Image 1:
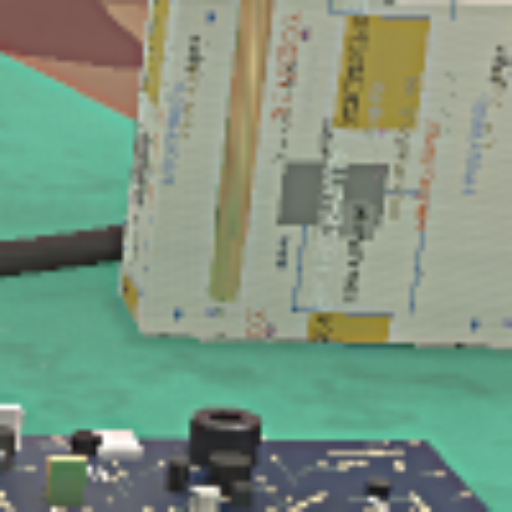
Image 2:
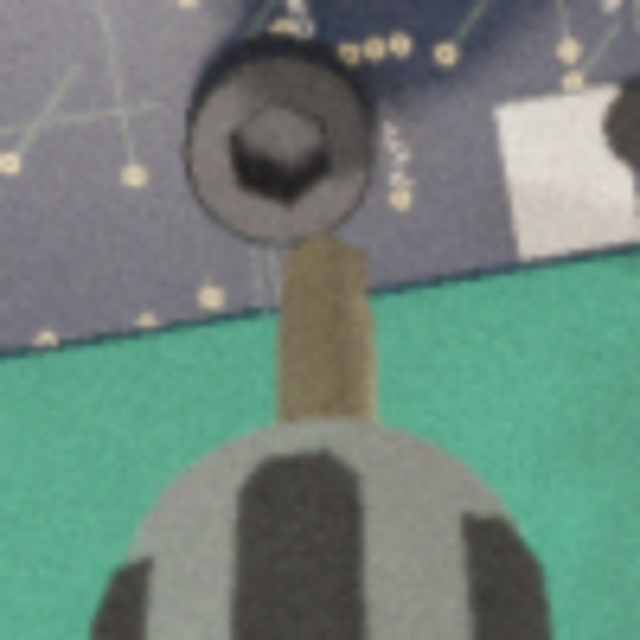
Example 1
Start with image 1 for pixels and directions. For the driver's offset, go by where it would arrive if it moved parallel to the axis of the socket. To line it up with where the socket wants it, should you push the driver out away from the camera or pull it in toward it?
Pull in

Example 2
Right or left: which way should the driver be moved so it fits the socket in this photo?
right

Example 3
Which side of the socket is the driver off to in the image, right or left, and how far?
Left, 3 mm

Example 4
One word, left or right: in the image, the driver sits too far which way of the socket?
left
